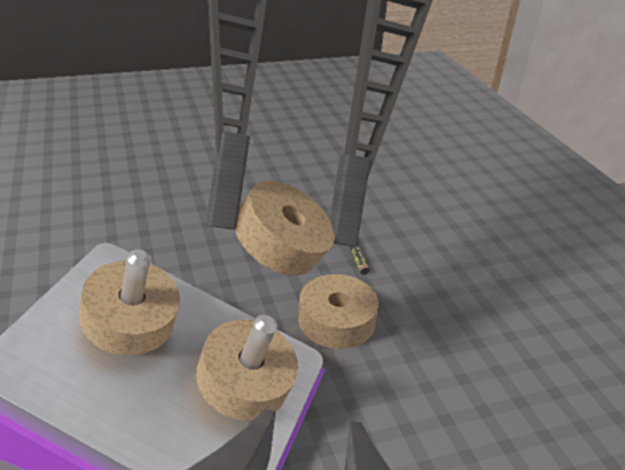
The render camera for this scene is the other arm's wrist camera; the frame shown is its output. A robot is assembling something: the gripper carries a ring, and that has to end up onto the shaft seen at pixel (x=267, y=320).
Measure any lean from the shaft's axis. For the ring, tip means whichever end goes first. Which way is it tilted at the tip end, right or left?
left
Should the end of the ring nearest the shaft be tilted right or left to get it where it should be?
right
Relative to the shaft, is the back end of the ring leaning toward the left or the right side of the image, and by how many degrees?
Toward the right side, 13 degrees
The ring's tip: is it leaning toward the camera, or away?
toward
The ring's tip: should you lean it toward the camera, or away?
away
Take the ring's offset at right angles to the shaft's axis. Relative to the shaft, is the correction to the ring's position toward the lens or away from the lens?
Toward the lens
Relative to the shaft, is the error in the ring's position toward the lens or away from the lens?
Away from the lens
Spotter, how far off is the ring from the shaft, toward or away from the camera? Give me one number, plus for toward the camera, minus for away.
-32.4 mm
